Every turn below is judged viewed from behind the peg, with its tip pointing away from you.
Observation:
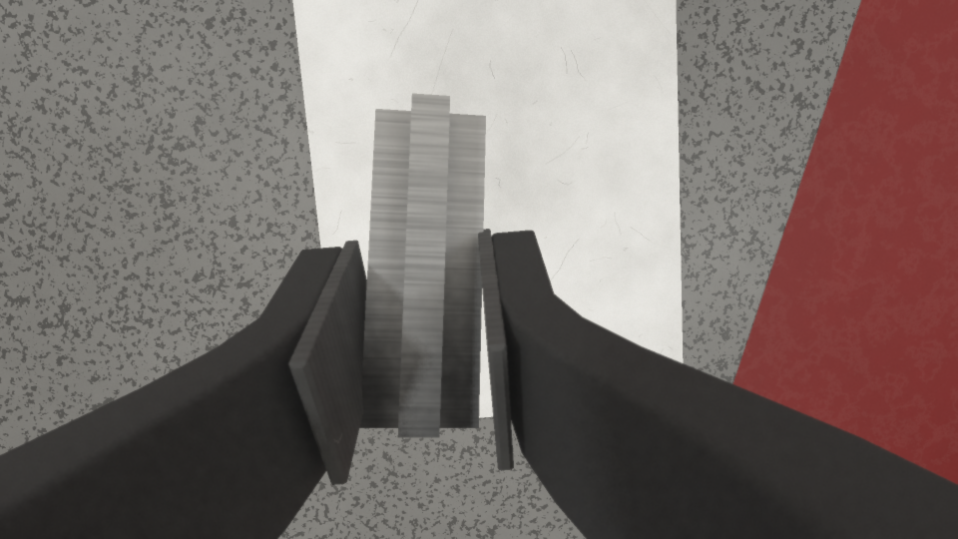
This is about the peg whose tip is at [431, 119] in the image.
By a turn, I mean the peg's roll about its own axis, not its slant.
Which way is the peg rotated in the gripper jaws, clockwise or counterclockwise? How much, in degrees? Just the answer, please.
clockwise, 6.3 degrees
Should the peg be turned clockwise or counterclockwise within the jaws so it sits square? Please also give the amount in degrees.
counterclockwise, 6.3 degrees
